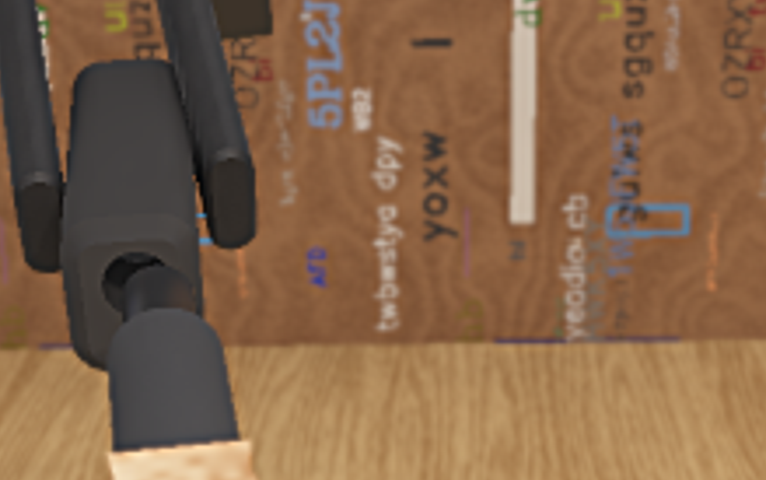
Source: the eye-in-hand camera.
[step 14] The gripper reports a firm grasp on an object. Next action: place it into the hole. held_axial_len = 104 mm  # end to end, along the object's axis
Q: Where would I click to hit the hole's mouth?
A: (137, 284)
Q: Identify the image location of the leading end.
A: (158, 297)
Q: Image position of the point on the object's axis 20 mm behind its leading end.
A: (168, 377)
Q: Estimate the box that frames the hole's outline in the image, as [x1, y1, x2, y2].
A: [101, 252, 172, 316]
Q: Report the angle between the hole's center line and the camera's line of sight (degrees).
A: 25
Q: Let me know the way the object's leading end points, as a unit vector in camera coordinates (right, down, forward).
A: [-0.13, -0.54, 0.83]
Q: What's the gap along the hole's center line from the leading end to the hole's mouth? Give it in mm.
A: 15.7 mm
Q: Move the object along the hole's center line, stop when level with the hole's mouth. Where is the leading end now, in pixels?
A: (156, 242)
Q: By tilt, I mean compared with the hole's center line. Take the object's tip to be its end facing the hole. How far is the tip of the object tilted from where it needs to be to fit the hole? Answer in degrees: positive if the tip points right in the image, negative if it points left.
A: -2°
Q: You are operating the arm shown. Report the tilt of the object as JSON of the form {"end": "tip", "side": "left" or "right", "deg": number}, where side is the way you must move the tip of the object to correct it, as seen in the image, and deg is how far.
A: {"end": "tip", "side": "right", "deg": 2}
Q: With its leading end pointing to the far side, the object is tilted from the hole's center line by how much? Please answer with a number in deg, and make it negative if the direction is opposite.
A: 1
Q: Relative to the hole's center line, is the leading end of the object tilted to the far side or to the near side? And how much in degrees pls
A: 1° to the far side
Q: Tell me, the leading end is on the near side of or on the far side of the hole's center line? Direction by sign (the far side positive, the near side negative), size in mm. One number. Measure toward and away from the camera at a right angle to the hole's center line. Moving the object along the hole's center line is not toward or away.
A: -5.7
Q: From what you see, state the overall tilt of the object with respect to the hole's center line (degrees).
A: 2
